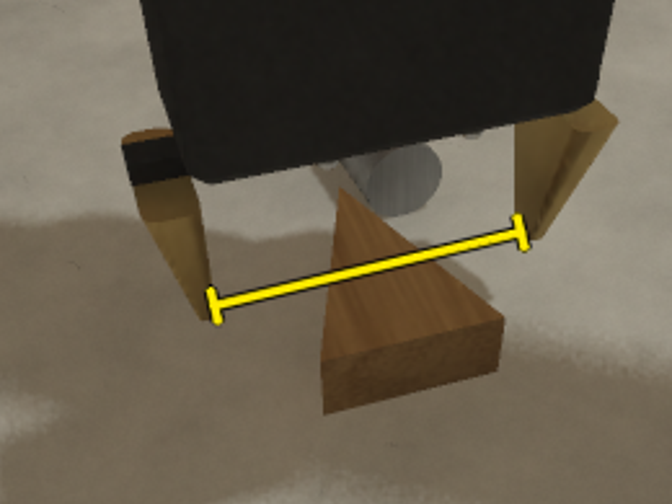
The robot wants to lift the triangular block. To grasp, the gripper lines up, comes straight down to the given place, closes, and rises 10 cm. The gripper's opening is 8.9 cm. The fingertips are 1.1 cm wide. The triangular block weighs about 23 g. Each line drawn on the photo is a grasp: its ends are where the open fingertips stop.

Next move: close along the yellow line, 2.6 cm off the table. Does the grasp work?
No.
